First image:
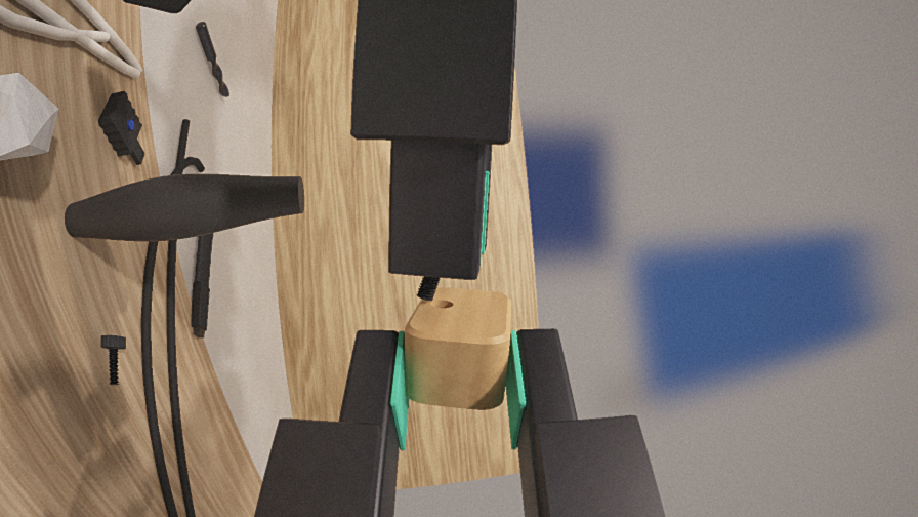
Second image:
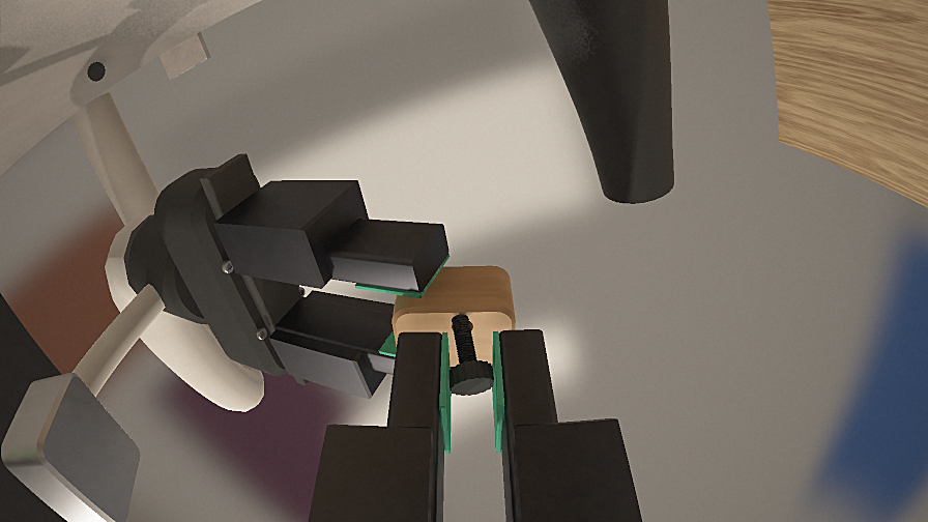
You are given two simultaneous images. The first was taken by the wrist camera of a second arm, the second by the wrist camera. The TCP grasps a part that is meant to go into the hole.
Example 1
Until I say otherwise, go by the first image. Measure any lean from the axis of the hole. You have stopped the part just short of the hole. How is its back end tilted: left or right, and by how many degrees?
Right, 17°
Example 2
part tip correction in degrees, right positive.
17
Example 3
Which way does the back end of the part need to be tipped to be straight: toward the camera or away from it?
The back end needs to be tipped toward the camera.
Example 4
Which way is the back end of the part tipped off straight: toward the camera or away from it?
The back end is tipped away from the camera.
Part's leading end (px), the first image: (424, 298)
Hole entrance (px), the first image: (442, 304)
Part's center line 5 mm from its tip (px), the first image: (430, 281)
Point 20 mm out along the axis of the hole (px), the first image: (444, 232)
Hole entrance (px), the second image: (462, 326)
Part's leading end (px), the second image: (459, 318)
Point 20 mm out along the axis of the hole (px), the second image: (462, 381)
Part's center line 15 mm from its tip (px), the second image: (469, 366)
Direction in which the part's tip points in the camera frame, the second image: [-0.17, -0.78, 0.60]
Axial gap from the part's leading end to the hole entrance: 0.002 m
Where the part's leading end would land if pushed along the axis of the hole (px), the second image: (459, 314)
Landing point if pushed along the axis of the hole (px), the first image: (424, 303)
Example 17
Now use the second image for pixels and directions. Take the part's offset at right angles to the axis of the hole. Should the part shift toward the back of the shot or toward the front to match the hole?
Toward the back
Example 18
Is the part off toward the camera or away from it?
toward
